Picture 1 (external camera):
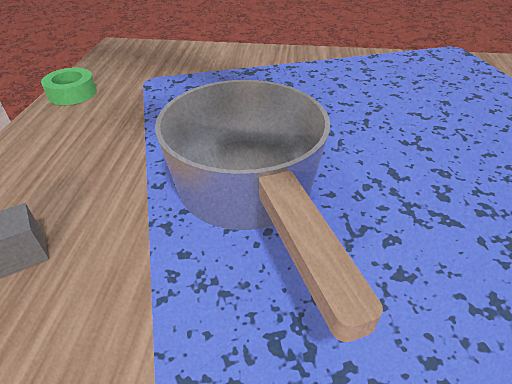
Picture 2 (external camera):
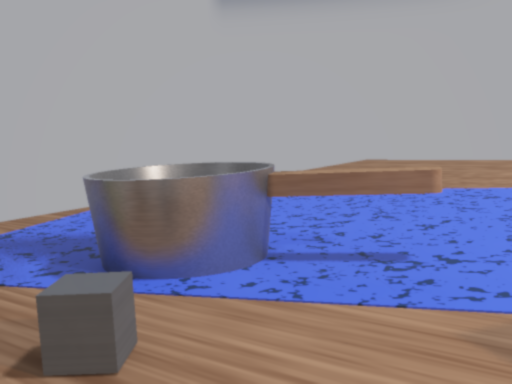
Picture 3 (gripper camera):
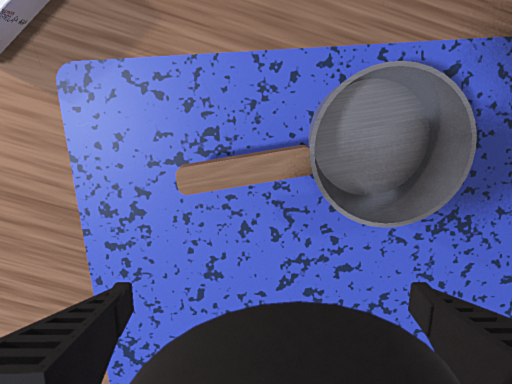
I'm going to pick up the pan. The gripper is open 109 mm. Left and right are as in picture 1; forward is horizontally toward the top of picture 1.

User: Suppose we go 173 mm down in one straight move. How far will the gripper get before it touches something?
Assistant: About 152 mm
